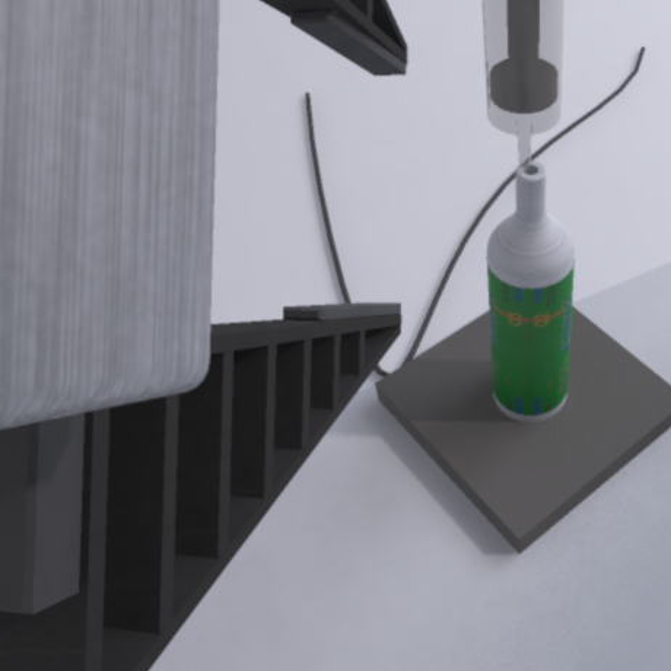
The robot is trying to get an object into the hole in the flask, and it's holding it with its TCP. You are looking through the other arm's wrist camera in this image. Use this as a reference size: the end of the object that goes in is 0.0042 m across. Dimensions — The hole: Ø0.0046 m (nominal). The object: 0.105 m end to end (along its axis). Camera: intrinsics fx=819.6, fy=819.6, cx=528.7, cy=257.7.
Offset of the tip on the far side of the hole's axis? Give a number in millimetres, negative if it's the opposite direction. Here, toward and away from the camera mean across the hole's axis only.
3.1
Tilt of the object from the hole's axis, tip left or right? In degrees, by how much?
0°
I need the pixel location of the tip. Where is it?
(524, 161)
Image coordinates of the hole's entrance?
(530, 169)
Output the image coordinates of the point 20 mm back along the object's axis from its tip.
(524, 102)
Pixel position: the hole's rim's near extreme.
(531, 175)
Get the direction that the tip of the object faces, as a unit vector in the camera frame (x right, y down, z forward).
[0.00, 0.71, 0.71]
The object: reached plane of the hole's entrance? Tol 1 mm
Yes
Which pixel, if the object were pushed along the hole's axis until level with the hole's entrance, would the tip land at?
(524, 163)
